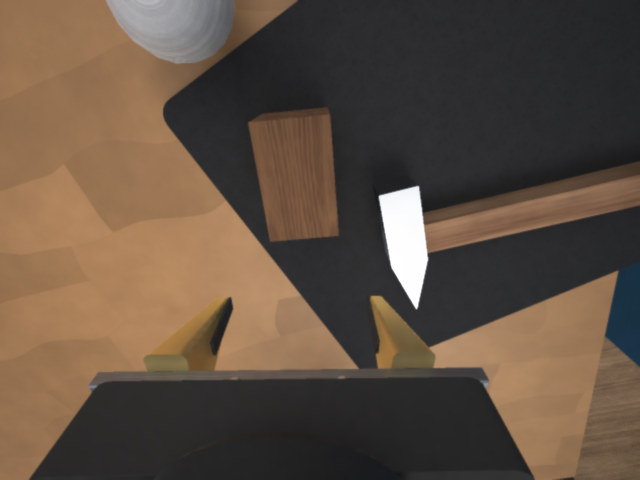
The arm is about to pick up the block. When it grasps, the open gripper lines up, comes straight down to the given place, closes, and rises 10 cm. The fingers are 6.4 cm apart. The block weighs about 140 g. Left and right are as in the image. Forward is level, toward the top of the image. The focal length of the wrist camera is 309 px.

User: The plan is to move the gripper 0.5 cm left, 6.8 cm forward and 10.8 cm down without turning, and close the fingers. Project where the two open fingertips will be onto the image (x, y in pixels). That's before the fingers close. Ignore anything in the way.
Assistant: [250, 124] and [342, 123]

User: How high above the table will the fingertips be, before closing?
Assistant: 2.9 cm

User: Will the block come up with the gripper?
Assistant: Yes.
